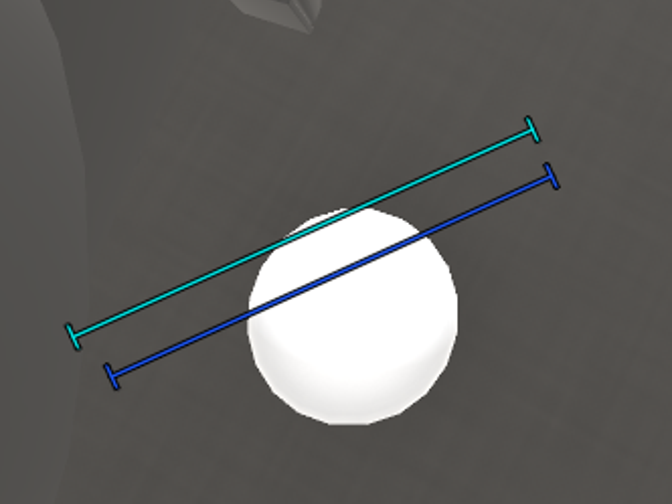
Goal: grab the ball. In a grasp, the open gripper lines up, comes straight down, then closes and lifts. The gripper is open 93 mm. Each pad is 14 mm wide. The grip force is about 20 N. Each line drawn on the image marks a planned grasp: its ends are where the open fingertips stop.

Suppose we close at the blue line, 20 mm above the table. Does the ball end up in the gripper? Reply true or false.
true
